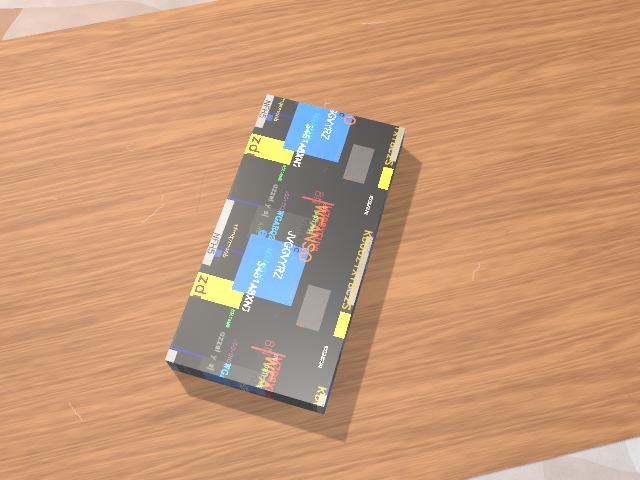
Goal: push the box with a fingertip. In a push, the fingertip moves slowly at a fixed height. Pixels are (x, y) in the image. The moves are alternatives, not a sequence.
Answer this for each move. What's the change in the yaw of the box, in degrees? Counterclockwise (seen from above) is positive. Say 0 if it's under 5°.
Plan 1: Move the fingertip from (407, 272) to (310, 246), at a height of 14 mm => 0
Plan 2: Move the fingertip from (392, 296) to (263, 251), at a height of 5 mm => -19
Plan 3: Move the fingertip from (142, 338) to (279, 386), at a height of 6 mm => 31
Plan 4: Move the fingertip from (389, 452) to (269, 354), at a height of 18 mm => -21
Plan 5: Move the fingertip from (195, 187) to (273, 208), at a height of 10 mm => -12
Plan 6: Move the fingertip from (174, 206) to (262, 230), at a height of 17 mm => 0
